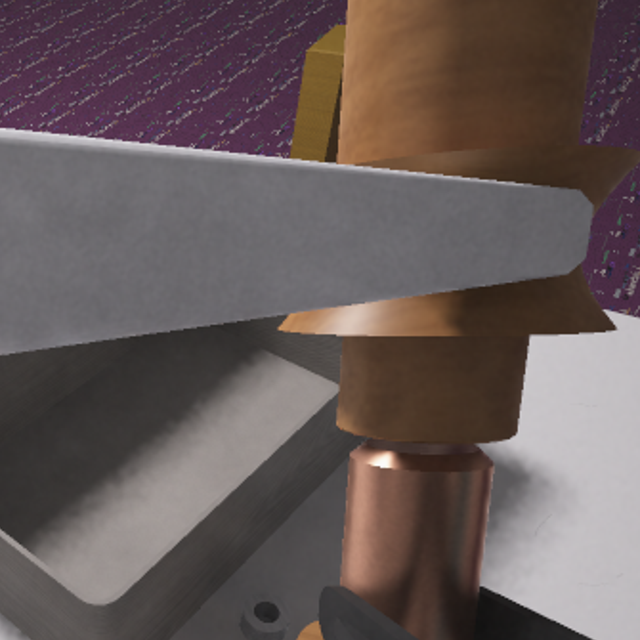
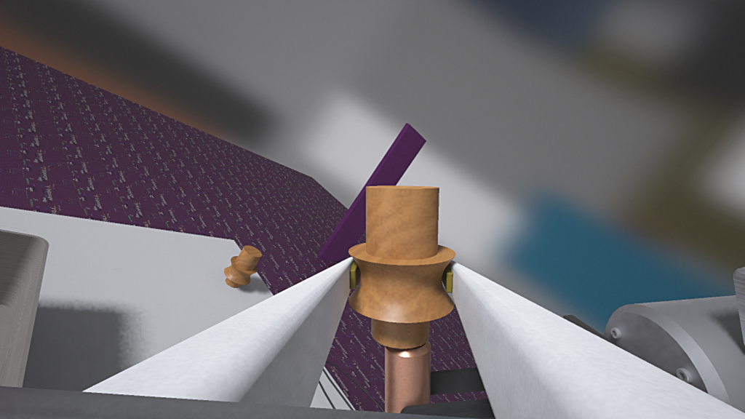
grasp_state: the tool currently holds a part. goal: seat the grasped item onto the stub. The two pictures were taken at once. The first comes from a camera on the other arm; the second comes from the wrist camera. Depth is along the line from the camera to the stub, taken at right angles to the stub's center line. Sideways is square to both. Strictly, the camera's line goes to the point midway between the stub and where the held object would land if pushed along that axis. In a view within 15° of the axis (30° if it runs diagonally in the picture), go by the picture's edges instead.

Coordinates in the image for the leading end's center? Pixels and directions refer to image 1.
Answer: (422, 428)

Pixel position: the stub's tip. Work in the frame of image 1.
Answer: (420, 444)

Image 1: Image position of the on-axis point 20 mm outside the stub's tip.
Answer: (434, 305)

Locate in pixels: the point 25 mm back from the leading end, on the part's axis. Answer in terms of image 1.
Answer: (439, 255)

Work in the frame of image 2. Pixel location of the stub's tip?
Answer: (407, 340)

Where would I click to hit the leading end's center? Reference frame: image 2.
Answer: (400, 334)

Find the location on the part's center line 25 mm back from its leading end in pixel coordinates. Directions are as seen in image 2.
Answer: (400, 276)

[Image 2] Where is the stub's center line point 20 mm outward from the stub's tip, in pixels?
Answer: (407, 293)

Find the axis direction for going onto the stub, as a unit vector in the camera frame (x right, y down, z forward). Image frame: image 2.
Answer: [0.01, 1.00, 0.10]

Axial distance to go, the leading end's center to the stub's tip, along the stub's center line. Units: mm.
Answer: 2 mm

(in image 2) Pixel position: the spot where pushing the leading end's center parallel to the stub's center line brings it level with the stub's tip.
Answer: (400, 338)

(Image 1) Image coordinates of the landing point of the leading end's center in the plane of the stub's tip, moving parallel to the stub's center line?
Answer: (421, 440)

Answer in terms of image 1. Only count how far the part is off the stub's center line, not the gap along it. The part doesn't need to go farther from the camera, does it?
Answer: No, it doesn't.

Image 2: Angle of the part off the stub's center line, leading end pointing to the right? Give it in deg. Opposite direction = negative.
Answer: -1
